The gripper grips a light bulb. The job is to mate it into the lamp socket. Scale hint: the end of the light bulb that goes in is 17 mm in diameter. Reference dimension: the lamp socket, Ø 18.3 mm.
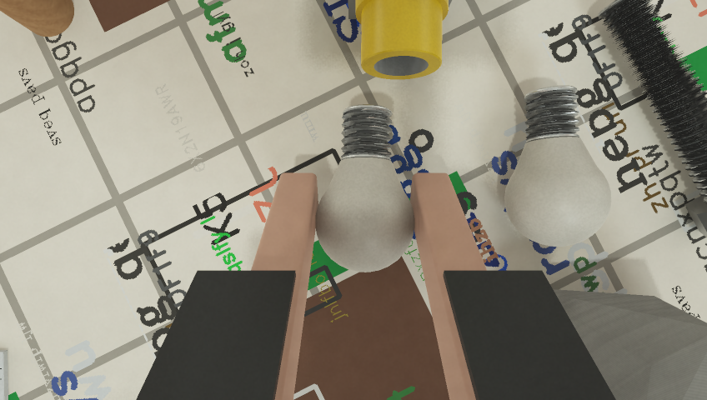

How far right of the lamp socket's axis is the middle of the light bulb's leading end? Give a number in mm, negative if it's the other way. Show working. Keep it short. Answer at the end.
Leading end at (367, 111), lamp socket at (400, 66)
Gap along the axis ≈ 16.0 mm
Pushed straight in, it lands at (367, 64)
Its miss has a component of 33.3 px left
Scale that way ≈ 2.98 px/mm
Offset = 33.3 / 2.98 = 11.2 mm
Answer: -11.2
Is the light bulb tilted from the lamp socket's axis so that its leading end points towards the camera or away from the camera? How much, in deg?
3° away
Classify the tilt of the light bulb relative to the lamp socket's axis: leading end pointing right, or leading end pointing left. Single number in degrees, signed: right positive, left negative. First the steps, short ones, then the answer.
Leading end at (367, 111)
50 mm back along its center line: (363, 263)
If it were straight, that would be at (365, 262)
The difference has a component of 1.6 px left
At about 3.06 px/mm, that's 1.6 / 3.06 = 0.5 mm
Its tail end leans asin(0.5 / 50) = 1° that way, so its leading end points right
Answer: 1
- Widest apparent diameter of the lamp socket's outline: 54 px
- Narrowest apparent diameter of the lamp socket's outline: 20 px
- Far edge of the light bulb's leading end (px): (368, 118)
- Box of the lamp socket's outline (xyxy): [374, 55, 428, 75]
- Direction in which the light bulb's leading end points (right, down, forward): [0.02, -1.00, 0.08]
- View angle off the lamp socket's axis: 69°
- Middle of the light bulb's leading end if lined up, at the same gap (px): (400, 113)
